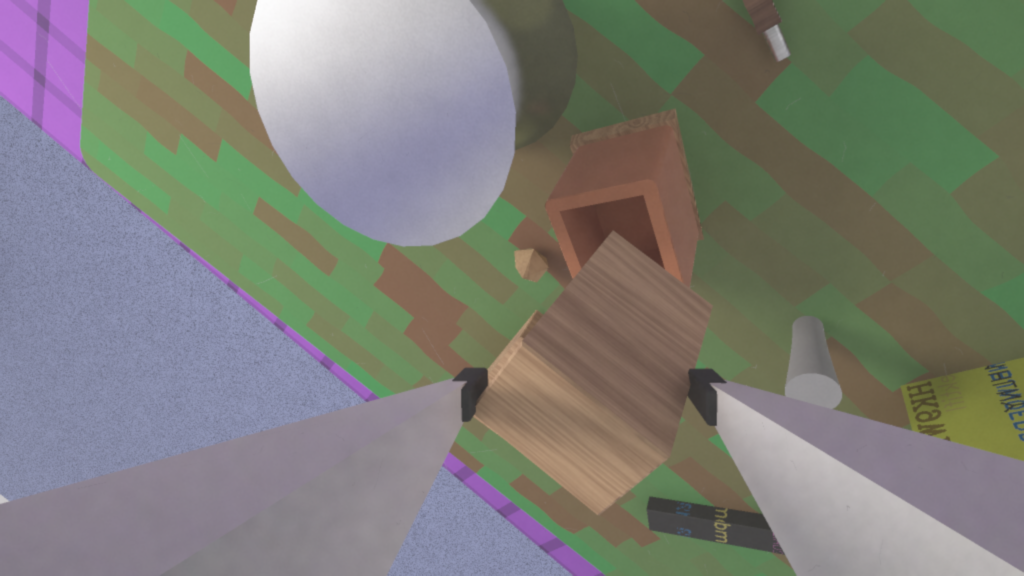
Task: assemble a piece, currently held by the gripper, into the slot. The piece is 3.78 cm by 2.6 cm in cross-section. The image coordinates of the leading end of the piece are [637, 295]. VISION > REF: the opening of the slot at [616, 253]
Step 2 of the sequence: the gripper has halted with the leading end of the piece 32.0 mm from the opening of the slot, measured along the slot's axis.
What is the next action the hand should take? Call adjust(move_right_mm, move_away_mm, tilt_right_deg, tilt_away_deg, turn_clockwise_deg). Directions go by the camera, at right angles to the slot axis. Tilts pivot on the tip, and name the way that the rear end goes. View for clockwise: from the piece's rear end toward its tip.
adjust(-11.0, 9.2, 7, 11, 41)

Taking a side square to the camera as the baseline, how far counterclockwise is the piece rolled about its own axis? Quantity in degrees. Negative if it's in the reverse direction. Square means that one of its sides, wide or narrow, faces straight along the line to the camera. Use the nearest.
-11

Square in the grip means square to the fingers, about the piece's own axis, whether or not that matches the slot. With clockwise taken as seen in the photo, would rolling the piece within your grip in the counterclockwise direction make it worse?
No

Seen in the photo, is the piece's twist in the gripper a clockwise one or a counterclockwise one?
It's a clockwise twist.
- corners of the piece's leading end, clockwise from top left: [613, 232], [710, 304], [660, 354], [572, 286]
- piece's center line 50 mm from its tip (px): [591, 379]
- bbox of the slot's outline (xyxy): [559, 194, 672, 303]
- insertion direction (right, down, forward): [0.32, -0.59, 0.74]
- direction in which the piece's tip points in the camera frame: [0.41, -0.40, 0.82]
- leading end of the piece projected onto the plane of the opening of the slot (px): [652, 241]
